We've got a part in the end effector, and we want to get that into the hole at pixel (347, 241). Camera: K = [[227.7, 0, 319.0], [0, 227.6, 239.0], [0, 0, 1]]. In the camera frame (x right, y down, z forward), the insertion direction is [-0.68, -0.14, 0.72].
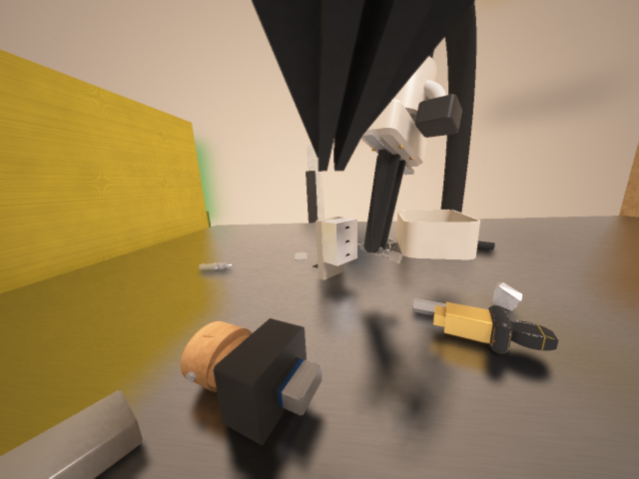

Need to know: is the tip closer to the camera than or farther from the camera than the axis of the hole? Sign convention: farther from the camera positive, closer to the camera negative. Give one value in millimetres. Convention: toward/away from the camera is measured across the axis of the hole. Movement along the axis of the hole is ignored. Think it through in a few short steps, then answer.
Tip at [358, 244], hole at [347, 241]
Gap along the axis ≈ 12.1 mm
Pushed straight in, it lands at [350, 242]
Its miss has a component of 3.4 px farther from the camera
Scale that way ≈ 0.49 px/mm
Offset = 3.4 / 0.49 = 6.9 mm
Final answer: 6.9

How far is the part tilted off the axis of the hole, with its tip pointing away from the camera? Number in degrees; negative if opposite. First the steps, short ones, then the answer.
If it were straight, the part would be seen about 54° from end-on
It's seen about 63° from end-on
Its tail end leans 63 - 54 = 9° farther from the camera, so its tip points closer to the camera
Final answer: -9

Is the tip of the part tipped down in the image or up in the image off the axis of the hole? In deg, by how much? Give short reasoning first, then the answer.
Tip at [358, 244]
50 mm back along its center line: [396, 257]
If it were straight, that would be at [395, 251]
The difference has a component of 5.9 px down in the image
At about 0.91 px/mm, that's 5.9 / 0.91 = 6.5 mm
Its tail end leans asin(6.5 / 50) = 7° that way, so its tip points up in the image
Final answer: Up, 7 degrees

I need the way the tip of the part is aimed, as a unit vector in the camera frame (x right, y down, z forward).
[-0.75, -0.29, 0.59]
